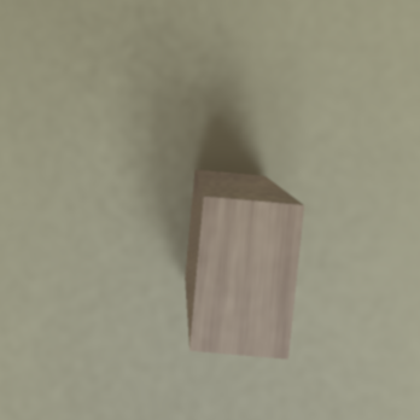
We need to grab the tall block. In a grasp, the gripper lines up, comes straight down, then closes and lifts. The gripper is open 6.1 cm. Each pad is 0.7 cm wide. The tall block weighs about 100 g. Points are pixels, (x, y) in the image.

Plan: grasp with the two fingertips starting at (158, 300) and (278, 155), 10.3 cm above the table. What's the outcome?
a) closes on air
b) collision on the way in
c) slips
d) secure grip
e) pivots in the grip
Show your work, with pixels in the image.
Way in: clear.
Between the pads: nothing. They close 0.6 cm short of it.
Answer: a
